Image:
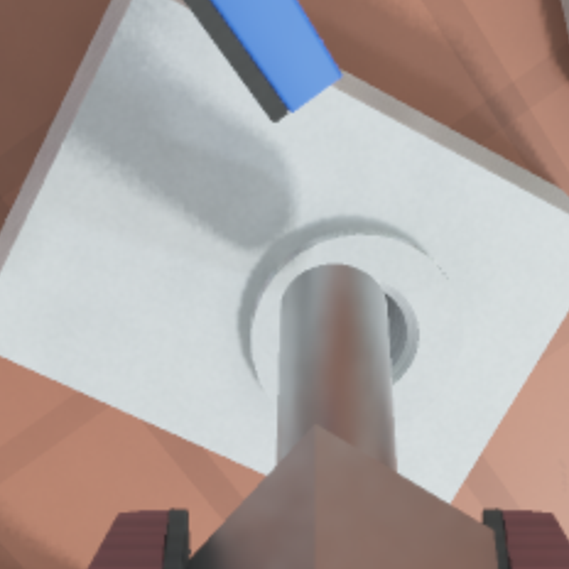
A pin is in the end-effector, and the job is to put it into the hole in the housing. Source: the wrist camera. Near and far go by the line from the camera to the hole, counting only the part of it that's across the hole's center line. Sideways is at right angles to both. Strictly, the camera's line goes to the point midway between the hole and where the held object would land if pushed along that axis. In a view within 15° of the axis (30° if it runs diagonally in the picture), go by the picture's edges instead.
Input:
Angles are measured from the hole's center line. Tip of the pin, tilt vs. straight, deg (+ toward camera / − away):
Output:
11°
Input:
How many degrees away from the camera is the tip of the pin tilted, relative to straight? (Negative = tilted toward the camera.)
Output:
-11°
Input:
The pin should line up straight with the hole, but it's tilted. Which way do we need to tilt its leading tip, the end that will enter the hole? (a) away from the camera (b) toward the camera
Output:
a
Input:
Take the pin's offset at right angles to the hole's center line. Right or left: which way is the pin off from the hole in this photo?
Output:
It's off to the left.
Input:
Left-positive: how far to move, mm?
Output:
-1.1 mm
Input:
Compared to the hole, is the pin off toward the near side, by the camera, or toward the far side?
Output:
Toward the near side, 8.4 mm.
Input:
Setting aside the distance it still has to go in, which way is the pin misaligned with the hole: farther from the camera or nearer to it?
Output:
Nearer
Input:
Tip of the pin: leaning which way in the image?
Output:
Right
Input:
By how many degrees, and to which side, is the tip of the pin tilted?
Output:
13° to the right
